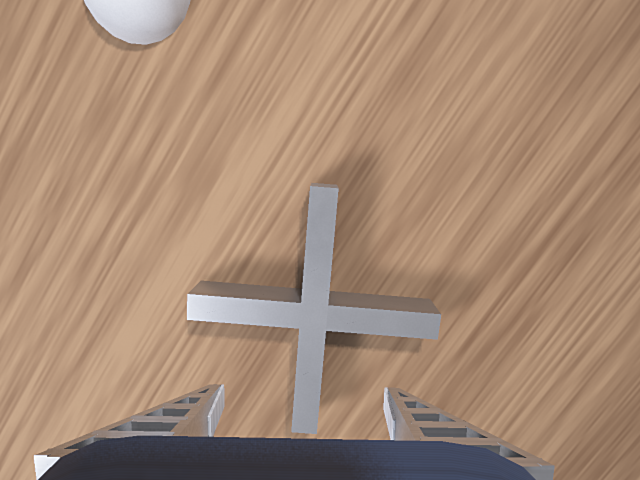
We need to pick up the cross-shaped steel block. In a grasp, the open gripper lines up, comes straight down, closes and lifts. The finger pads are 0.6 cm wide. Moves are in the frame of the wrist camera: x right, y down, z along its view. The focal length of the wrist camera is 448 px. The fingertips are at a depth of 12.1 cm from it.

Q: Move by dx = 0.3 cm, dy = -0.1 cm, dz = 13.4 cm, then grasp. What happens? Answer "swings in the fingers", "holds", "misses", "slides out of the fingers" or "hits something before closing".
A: hits something before closing

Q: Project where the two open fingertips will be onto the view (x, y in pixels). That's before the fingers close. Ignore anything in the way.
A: (279, 311) and (354, 313)

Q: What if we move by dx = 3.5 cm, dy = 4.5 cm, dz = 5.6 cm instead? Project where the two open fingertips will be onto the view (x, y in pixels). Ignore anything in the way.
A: (342, 459) and (451, 461)

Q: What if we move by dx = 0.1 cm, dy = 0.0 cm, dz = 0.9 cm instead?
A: (233, 384) and (381, 387)

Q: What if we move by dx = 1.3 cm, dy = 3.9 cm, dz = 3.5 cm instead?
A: (283, 473) and (406, 475)

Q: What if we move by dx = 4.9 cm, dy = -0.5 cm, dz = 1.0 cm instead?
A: (398, 366) and (545, 369)

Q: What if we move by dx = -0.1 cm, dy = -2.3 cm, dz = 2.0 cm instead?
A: (235, 300) and (372, 303)

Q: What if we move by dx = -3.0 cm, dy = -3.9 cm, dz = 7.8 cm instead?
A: (195, 246) and (292, 247)
